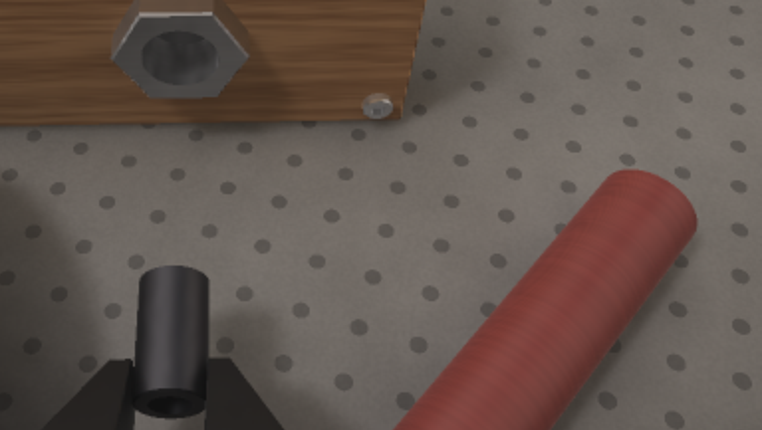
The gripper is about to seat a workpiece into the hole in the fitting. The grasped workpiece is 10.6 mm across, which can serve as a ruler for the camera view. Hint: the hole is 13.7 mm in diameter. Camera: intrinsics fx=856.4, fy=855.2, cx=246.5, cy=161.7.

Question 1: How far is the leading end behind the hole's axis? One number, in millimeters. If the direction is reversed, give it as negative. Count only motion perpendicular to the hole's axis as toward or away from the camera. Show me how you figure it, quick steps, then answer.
Leading end at [174, 283], hole at [180, 59]
Gap along the axis ≈ 41.8 mm
Pushed straight in, it lands at [182, 78]
Its miss has a component of 19.1 px away from the viewer
Scale that way ≈ 3.88 px/mm
Offset = 19.1 / 3.88 = 4.9 mm
Answer: +4.9

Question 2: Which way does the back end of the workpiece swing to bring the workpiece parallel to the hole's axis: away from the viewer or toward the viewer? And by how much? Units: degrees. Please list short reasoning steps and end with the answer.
If it were straight, the workpiece would be seen about 61° from end-on
It's seen about 61° from end-on
Its back end leans 61 - 61 = 0°
Answer: 0°
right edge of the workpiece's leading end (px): [209, 284]
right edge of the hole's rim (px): [218, 61]
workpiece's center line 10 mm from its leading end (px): [172, 344]
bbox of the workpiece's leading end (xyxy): [139, 265, 209, 299]
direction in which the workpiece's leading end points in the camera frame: [-0.02, -0.80, 0.60]
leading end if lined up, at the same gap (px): [171, 266]
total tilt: 0°
